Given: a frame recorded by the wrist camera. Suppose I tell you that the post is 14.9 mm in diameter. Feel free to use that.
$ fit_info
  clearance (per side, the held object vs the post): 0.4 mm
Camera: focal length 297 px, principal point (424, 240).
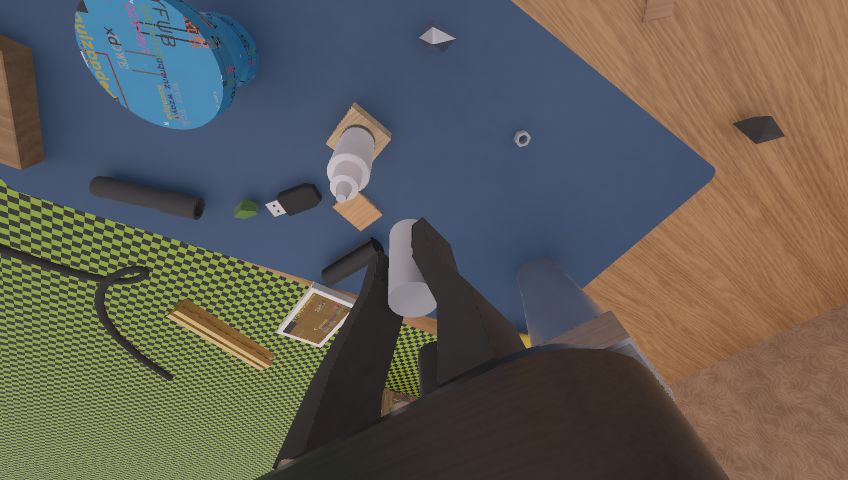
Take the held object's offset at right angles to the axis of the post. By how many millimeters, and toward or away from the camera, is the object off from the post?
15.0 mm away from the camera.
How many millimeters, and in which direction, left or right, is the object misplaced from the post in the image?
33.4 mm, right
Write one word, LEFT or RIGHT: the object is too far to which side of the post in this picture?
RIGHT
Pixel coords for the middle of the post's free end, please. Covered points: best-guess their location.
(341, 198)
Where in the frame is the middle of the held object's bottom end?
(409, 235)
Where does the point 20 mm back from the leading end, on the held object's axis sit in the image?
(411, 262)
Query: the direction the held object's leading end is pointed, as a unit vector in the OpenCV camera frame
[-0.08, -0.59, 0.80]
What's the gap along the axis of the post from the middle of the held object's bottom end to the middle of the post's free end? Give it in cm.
0.21 cm
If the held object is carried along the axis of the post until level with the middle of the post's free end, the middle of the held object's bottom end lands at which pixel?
(409, 233)
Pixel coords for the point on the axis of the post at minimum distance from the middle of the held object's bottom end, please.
(340, 201)
